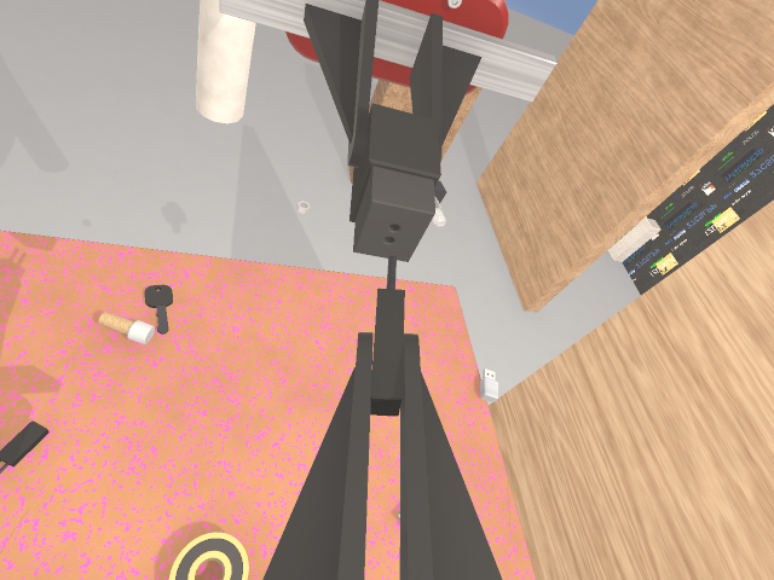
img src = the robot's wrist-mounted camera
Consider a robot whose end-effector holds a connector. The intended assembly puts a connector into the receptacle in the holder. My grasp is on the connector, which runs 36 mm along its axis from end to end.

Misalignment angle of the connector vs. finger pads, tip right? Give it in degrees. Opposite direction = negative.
2

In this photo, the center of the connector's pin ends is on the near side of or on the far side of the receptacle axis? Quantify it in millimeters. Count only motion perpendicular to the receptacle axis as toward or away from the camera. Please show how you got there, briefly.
Tip at (392, 264), receptacle at (391, 234)
Gap along the axis ≈ 9.4 mm
Pushed straight in, it lands at (392, 234)
Its miss has a component of 0.1 px to the far side
Scale that way ≈ 2.5 px/mm
Offset = 0.1 / 2.5 = 0.0 mm
Answer: 0.0 mm

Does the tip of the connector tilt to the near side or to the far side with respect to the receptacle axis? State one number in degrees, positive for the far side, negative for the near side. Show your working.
If it were straight, the connector would be seen about 54° from end-on
It's seen about 54° from end-on
Its tail end leans 54 - 54 = 0°
Answer: 0

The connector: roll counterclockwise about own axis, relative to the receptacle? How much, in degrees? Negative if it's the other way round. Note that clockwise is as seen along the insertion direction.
14

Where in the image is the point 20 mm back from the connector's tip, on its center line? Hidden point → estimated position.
(388, 337)

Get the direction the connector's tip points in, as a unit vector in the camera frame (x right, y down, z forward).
[0.04, -0.84, 0.55]

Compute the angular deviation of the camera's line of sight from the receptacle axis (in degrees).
50
